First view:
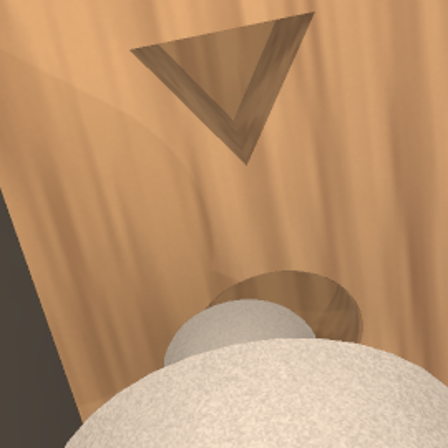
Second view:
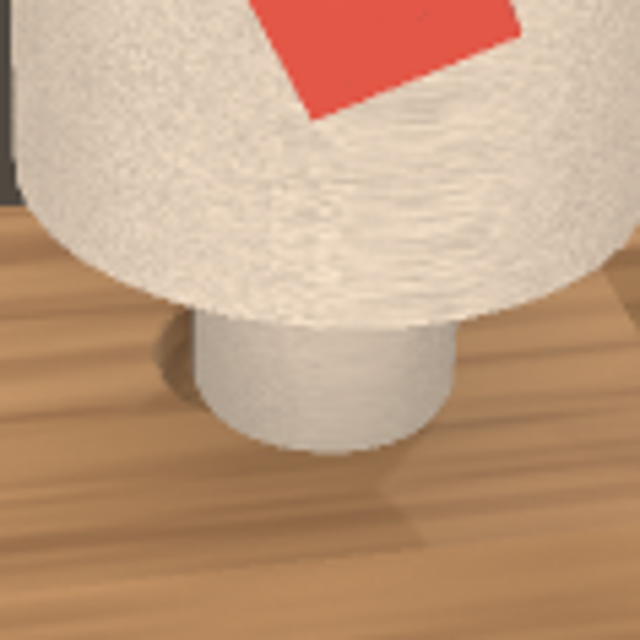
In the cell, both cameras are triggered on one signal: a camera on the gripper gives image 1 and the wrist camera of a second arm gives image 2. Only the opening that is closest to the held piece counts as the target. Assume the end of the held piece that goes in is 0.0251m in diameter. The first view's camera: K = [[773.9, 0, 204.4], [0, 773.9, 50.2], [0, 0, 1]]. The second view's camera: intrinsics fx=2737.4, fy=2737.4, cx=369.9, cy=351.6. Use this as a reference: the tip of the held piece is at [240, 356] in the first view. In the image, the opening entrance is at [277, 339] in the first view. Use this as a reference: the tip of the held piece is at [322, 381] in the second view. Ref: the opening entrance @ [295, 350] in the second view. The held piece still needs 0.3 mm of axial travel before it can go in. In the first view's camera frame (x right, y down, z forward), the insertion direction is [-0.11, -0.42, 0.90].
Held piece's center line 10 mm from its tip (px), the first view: [249, 408]
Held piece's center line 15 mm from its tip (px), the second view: [328, 247]
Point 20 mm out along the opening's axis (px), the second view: [300, 171]
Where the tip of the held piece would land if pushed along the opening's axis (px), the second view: [322, 384]
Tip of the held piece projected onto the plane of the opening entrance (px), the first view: [240, 354]

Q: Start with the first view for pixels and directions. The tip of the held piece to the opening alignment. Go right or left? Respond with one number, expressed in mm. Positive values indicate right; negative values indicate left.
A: 6.4

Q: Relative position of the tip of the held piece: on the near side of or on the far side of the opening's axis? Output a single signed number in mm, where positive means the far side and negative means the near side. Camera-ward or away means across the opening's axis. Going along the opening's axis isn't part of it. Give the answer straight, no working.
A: 1.2

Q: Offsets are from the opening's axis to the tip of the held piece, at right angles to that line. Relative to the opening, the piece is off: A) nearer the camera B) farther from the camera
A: B

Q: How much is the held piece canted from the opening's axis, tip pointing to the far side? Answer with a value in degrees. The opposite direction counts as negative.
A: 0
